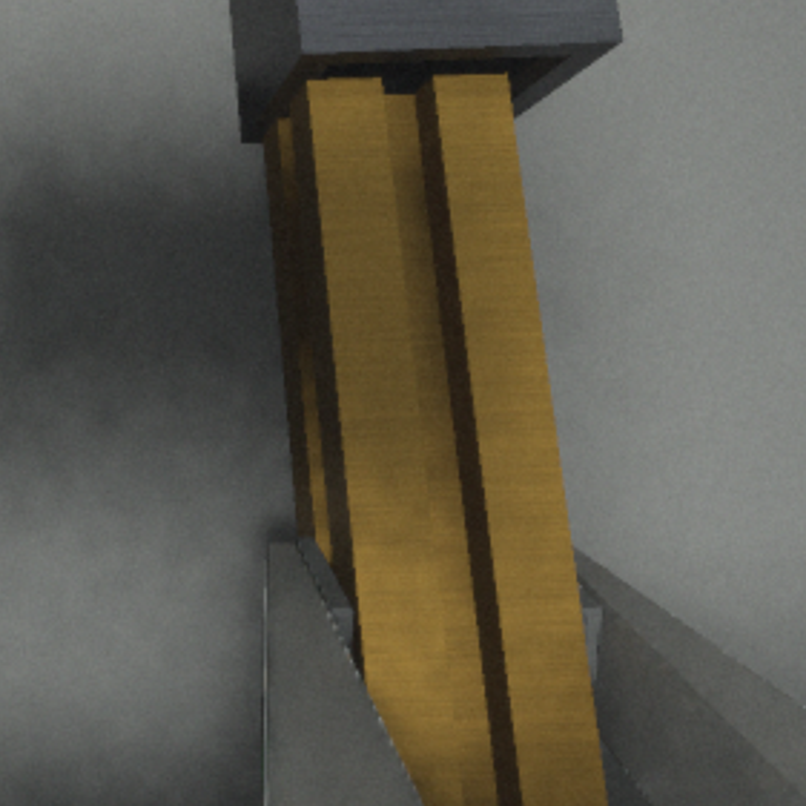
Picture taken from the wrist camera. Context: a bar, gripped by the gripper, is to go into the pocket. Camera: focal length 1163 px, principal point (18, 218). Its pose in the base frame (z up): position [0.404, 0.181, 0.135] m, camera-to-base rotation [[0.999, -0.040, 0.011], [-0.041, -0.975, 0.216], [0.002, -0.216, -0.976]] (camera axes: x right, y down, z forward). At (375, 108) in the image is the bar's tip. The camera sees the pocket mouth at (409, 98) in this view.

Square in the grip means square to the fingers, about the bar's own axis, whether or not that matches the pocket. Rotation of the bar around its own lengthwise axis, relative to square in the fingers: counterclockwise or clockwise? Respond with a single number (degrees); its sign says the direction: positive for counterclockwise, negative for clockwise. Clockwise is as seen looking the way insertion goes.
-1

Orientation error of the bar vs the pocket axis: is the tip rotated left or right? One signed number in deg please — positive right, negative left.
0

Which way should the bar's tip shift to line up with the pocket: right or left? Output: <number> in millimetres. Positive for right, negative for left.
3.6

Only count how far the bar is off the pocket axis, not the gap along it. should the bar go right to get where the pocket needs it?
yes

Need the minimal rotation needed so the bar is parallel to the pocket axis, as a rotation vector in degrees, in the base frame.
[0, 0, 0]

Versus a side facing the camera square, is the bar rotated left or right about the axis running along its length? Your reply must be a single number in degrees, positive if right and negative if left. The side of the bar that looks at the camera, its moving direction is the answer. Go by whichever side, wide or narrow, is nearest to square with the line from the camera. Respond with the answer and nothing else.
19

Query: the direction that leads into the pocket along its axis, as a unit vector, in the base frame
[0.00, 1.00, 0.00]

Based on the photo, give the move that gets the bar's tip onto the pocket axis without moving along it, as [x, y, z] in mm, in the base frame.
[3.6, 0.0, 0.7]

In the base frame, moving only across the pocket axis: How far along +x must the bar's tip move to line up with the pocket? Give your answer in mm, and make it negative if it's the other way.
3.6
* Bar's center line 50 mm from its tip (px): (429, 594)
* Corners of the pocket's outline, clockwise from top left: (337, 68), (553, 60), (470, 124), (288, 131)
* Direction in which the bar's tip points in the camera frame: [-0.04, -0.98, 0.22]
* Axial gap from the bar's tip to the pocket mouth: 0.7 mm
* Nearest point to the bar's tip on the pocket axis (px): (410, 104)
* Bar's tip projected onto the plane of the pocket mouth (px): (374, 102)
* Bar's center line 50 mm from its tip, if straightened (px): (430, 594)
